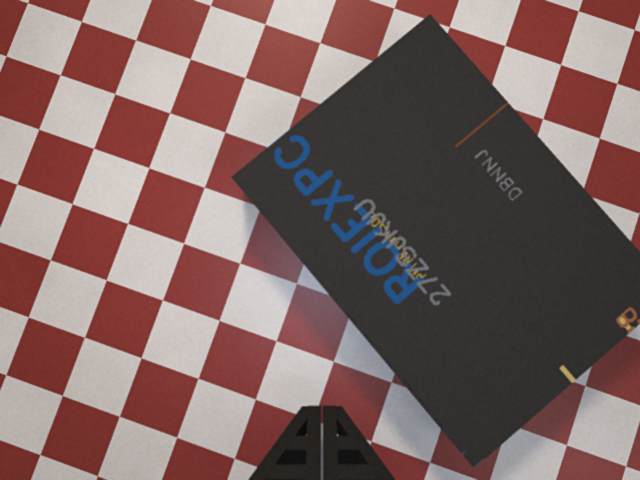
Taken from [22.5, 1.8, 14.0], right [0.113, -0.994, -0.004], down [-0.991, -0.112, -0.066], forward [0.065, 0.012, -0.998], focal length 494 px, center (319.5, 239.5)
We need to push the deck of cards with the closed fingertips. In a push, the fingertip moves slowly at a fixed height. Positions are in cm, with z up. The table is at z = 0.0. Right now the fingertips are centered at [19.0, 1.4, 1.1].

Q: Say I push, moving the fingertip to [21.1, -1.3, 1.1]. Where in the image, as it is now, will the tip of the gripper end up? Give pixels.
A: [436, 339]

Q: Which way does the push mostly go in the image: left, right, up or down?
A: right

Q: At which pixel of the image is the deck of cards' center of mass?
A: [442, 237]

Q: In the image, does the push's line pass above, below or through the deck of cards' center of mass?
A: Below it

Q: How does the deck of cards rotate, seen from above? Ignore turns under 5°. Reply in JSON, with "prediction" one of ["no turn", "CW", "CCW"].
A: {"prediction": "CCW"}

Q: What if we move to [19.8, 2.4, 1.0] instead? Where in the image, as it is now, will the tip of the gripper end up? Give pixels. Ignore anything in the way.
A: [287, 375]

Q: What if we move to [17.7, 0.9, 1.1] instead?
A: [338, 464]

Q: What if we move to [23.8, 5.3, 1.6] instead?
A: [189, 205]
